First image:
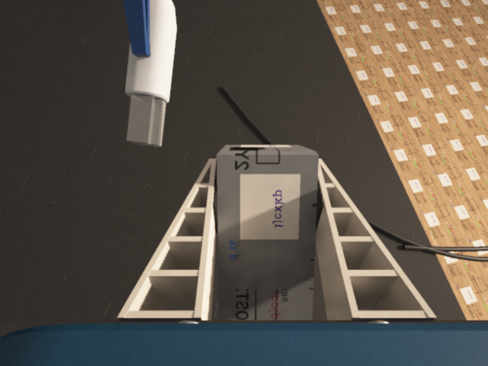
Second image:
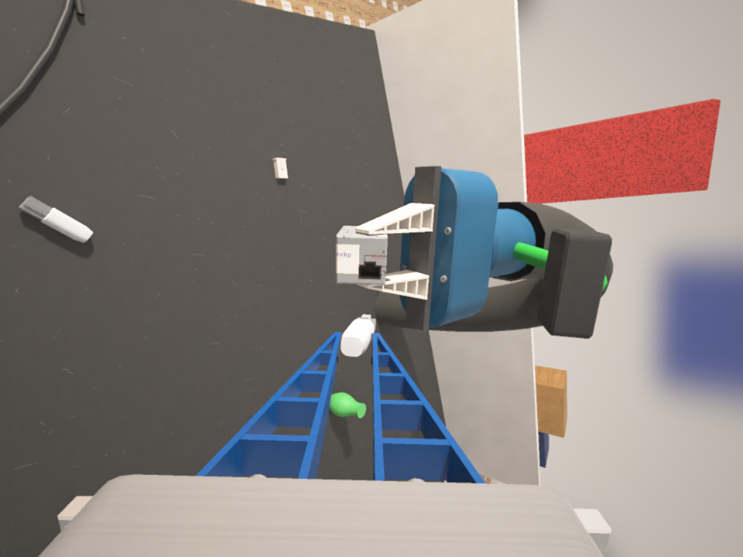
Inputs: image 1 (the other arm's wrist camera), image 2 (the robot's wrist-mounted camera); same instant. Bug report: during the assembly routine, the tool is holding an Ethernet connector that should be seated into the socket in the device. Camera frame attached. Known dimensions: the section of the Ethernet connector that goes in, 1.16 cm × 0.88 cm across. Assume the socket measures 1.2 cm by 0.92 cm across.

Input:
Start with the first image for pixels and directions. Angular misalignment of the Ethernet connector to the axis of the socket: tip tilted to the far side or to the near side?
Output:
near side

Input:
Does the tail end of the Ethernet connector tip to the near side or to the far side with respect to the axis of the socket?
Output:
far side

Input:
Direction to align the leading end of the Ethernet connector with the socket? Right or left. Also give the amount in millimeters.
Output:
32.7 mm right

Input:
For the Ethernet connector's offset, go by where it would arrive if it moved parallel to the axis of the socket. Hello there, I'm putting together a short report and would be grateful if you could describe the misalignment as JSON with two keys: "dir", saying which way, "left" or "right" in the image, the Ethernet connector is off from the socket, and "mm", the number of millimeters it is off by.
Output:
{"dir": "left", "mm": 32.7}

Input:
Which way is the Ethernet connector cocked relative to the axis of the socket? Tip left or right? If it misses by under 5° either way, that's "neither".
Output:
left

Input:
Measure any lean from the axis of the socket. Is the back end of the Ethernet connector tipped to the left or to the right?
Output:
right

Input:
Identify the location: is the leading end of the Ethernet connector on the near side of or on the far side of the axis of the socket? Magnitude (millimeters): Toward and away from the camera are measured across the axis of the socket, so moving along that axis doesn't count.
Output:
6.0 mm to the far side
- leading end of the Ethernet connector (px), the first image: (142, 144)
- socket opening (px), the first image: (244, 148)
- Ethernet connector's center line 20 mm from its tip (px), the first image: (149, 83)
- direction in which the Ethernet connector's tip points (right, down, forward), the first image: [-0.11, 0.99, 0.02]
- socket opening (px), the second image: (369, 272)
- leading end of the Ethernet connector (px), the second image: (366, 323)
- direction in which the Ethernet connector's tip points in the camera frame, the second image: [0.15, -0.13, 0.98]
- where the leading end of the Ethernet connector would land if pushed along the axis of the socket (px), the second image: (366, 322)
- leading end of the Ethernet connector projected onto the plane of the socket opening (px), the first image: (143, 148)

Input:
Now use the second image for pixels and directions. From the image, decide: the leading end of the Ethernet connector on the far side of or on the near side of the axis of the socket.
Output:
far side

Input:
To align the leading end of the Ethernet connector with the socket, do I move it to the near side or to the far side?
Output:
near side
